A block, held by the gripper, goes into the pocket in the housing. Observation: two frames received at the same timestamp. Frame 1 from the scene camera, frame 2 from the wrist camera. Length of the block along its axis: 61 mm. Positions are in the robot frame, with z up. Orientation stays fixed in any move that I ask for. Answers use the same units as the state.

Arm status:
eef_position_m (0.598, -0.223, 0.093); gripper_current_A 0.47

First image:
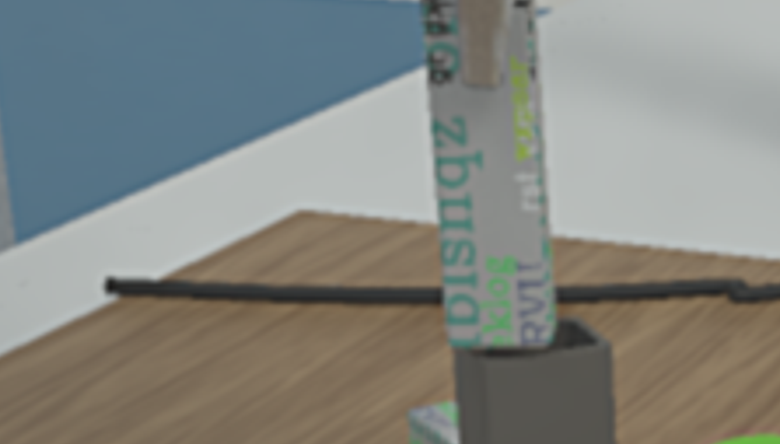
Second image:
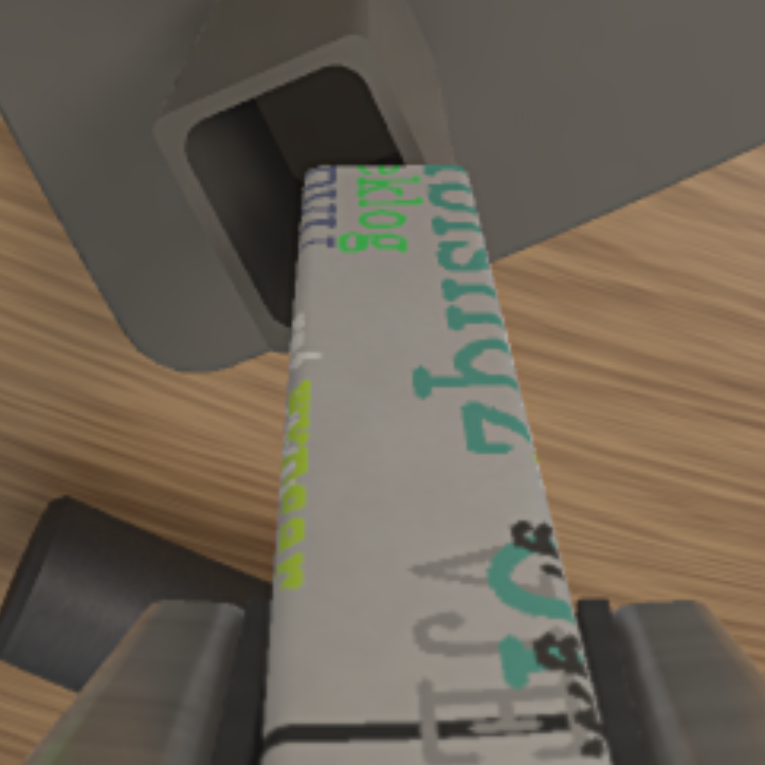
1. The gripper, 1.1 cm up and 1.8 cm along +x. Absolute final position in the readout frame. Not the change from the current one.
(0.616, -0.223, 0.104)
